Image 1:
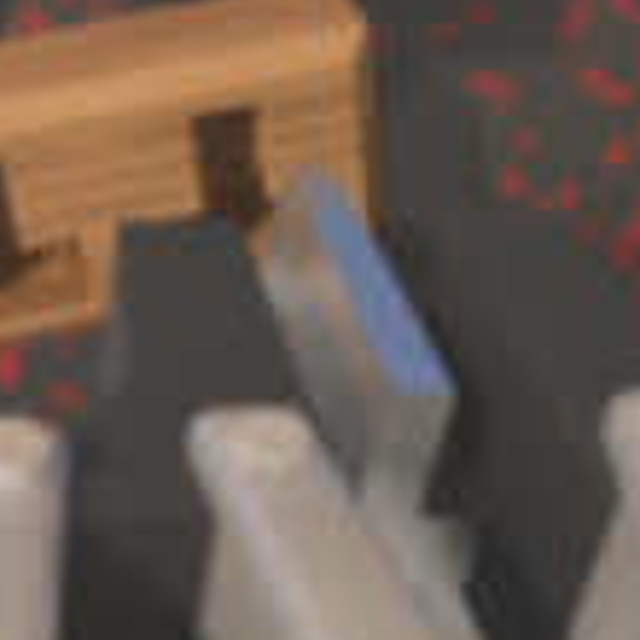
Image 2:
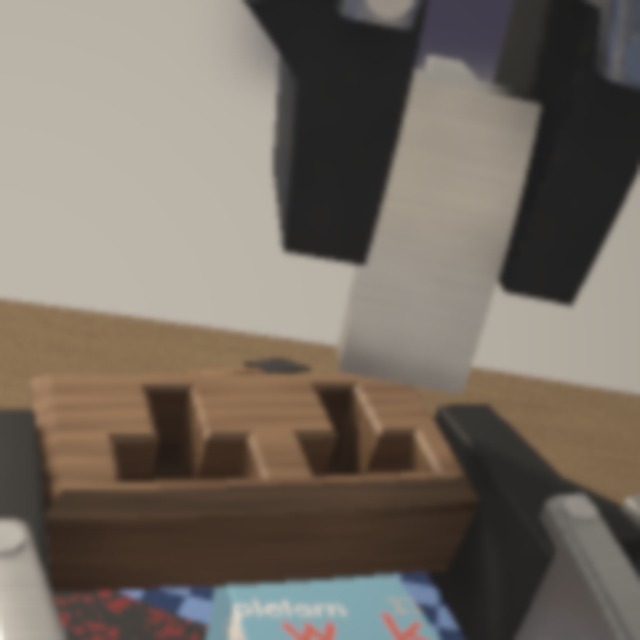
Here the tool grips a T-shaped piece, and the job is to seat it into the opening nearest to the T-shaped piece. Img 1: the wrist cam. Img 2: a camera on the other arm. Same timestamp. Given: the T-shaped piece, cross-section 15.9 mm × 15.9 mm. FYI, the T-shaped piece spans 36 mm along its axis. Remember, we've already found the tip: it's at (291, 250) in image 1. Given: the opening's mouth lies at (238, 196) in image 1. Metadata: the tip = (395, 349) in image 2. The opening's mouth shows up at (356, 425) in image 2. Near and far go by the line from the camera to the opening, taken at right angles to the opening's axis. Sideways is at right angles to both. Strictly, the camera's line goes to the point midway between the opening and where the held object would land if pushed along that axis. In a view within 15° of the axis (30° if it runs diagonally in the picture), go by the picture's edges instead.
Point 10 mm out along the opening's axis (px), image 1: (259, 247)
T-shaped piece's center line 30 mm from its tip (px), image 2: (447, 123)
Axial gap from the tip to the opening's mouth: 12.2 mm
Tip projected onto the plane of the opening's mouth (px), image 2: (371, 423)
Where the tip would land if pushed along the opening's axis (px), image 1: (263, 186)

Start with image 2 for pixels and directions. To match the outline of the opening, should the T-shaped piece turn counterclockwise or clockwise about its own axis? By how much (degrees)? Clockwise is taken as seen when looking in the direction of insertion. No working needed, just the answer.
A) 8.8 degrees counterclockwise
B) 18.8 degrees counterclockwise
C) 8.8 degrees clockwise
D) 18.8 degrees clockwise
B

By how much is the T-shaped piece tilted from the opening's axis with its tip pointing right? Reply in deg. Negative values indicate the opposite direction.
1.9

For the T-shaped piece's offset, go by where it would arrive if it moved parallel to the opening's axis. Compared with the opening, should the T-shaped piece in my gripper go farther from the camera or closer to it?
It should go closer to the camera.

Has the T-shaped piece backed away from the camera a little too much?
Yes

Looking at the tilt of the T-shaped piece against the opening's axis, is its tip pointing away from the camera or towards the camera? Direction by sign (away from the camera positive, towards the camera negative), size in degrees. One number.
-1.9
